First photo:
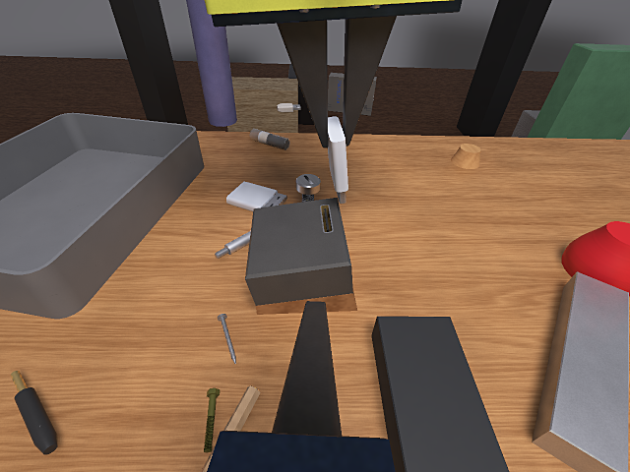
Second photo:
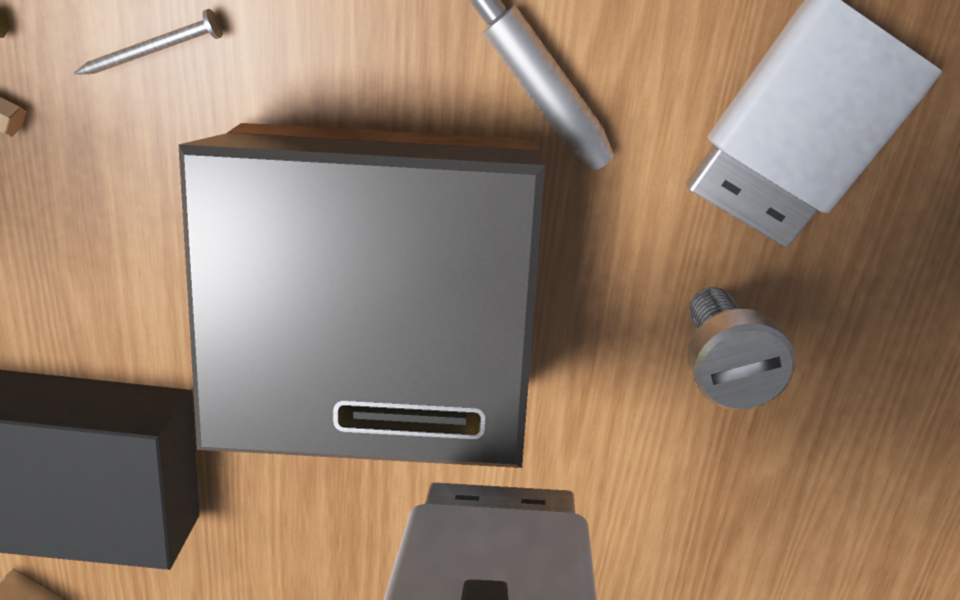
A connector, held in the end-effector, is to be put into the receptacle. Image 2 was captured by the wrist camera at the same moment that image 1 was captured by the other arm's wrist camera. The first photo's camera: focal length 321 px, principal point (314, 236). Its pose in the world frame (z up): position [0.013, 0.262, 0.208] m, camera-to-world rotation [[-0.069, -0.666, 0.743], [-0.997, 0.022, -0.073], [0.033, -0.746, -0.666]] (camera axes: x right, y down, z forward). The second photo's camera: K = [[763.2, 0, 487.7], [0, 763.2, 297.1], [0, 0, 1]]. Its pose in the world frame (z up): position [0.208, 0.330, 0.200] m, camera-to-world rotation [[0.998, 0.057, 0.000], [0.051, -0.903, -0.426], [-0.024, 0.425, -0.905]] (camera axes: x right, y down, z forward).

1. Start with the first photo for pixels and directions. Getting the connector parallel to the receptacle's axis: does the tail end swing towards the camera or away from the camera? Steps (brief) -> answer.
Tip at (339, 191)
50 mm back along its center line: (334, 128)
If it were straight, that would be at (334, 127)
The difference has a component of 1.6 px towards the camera
At about 0.66 px/mm, that's 1.6 / 0.66 = 2.4 mm
Its tail end leans asin(2.4 / 50) = 3° that way, so its tip points away from the camera
Answer: Away

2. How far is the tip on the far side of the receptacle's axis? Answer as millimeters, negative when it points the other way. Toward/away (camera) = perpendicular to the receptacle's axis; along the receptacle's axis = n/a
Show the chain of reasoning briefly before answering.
The first photo: tip at (339, 191), receptacle at (326, 217)
The second photo: tip at (501, 496), receptacle at (409, 420)
Let g be the gap along the axis, d the offset away from the first photo's camera, and s the offset to the right in the first photo
s ≈ 11.7 mm
In the first photo it looks 18.8 mm out along the axis: 0.78 g + 0.63 d - 0.02 s = 18.8
In the second photo it looks 22.7 mm across the axis (right is positive): 0.99 d + 0.15 s = 22.7
Solving: g = 7.3 mm, d = 21.2 mm
Answer: 21.2

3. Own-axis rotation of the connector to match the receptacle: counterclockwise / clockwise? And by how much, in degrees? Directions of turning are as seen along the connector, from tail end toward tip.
1° clockwise

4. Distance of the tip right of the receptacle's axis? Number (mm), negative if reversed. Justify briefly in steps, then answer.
Tip at (339, 191), receptacle at (326, 217)
Gap along the axis ≈ 7.4 mm
Pushed straight in, it lands at (340, 199)
Its miss has a component of 15.7 px right
Scale that way ≈ 1.35 px/mm
Offset = 15.7 / 1.35 = 11.6 mm
Answer: 11.6

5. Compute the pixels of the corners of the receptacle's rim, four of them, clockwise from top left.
(320, 205), (327, 204), (332, 231), (324, 232)

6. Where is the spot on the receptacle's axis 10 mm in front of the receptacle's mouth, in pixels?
(325, 206)

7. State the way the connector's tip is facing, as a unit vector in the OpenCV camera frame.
[0.12, 0.70, 0.70]

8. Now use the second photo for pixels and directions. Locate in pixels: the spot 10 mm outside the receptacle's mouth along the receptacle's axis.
(403, 441)

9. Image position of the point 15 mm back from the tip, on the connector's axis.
(497, 537)

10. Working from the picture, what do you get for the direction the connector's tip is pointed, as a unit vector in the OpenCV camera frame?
[0.06, -0.27, 0.96]

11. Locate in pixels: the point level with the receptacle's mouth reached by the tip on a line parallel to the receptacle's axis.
(501, 478)

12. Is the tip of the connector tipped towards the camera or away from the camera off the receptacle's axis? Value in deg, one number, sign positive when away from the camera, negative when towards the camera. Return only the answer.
0
